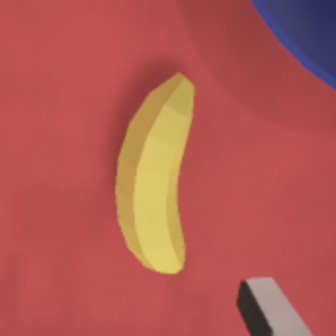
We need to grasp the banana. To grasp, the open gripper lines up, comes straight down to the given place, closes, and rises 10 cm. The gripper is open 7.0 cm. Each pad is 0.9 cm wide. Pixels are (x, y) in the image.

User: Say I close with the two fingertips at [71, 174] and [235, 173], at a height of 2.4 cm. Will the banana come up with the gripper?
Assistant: No.
